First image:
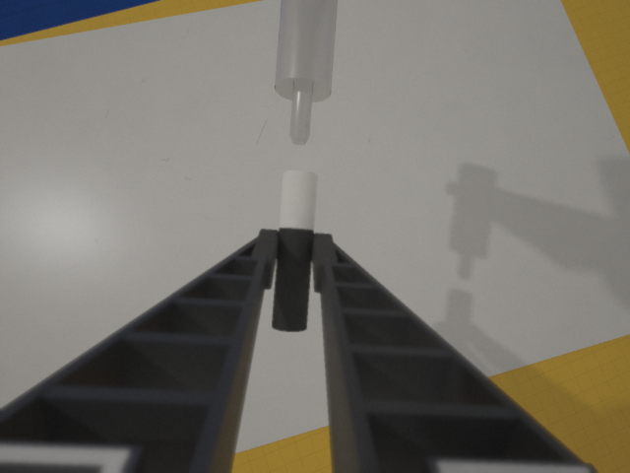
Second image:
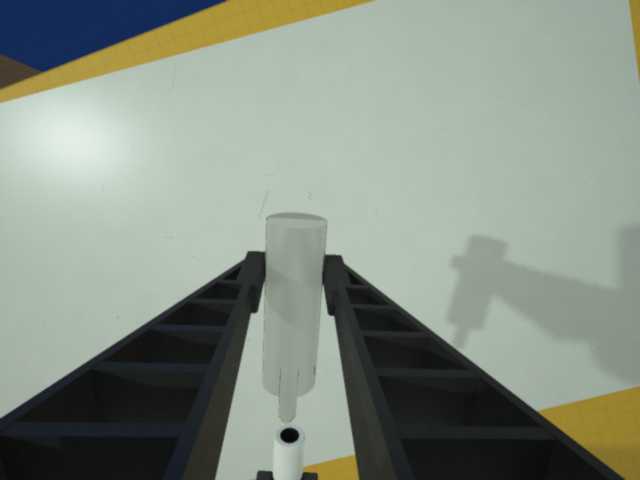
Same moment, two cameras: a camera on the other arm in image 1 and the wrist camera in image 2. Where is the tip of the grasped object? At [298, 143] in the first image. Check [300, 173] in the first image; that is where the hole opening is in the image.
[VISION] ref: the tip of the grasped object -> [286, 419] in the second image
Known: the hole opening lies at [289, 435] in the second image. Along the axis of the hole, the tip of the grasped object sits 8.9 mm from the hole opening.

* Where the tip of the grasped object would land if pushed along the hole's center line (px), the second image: [285, 439]
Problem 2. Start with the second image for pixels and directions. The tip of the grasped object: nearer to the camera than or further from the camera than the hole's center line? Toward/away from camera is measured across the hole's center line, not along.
Nearer
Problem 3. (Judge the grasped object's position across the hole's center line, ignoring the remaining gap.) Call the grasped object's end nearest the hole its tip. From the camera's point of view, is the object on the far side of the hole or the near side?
The near side
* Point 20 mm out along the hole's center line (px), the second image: [292, 388]
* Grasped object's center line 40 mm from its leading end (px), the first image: [308, 15]
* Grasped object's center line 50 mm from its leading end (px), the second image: [293, 284]
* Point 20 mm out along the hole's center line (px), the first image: [305, 110]
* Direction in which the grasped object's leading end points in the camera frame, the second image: [-0.07, 0.95, 0.30]
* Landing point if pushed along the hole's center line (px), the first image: [296, 172]
